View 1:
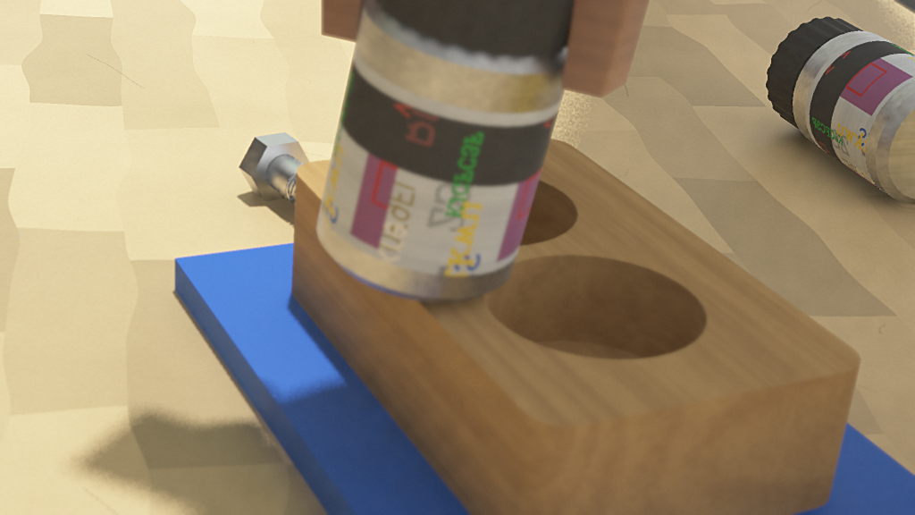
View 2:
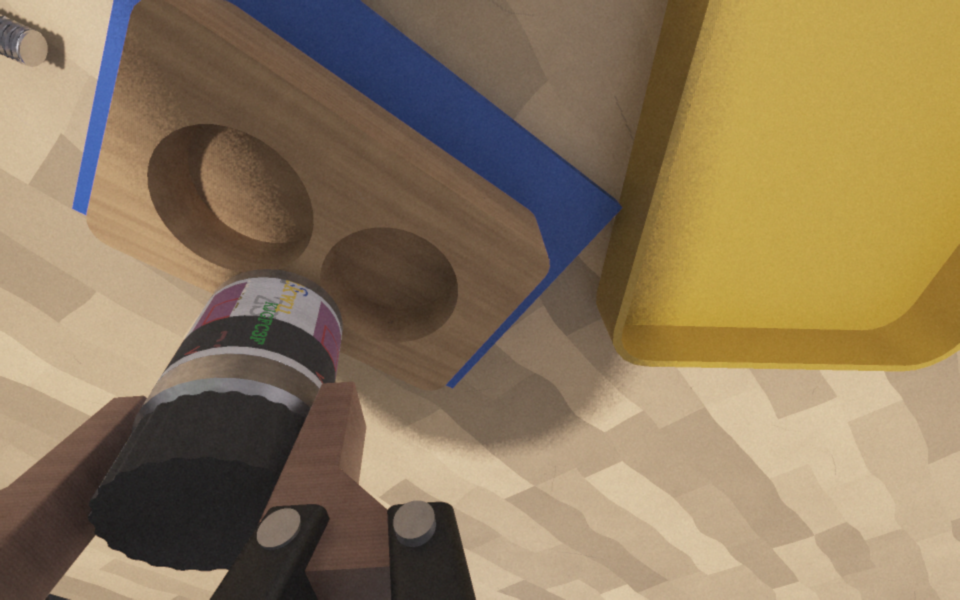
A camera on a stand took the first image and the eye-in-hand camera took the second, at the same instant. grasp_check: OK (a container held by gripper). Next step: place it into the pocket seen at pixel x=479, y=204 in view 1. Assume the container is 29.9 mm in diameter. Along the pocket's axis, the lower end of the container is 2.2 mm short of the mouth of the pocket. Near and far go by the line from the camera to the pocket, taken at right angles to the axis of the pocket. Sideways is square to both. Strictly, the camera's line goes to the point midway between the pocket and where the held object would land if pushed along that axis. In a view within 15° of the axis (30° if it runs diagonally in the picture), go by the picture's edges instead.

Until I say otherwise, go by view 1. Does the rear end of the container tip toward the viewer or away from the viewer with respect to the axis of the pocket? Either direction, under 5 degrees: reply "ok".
ok
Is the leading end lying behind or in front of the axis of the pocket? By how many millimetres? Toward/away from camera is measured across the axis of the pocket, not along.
26.6 mm in front
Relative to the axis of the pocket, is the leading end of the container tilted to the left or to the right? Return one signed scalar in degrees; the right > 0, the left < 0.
-8.5
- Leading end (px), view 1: (412, 255)
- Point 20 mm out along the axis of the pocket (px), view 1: (491, 90)
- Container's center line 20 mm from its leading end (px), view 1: (442, 136)
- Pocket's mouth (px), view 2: (233, 206)
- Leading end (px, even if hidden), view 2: (279, 319)
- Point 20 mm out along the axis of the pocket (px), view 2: (181, 251)
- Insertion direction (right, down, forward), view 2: [-0.03, -0.57, 0.82]
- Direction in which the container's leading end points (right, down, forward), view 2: [-0.18, -0.54, 0.82]
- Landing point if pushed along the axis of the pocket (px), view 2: (282, 313)
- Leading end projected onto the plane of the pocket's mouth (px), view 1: (411, 268)
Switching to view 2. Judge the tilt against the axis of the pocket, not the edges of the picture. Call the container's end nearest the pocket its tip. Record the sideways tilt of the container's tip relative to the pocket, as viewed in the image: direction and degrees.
Left, 5.4°
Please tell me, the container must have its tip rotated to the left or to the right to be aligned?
To the right.
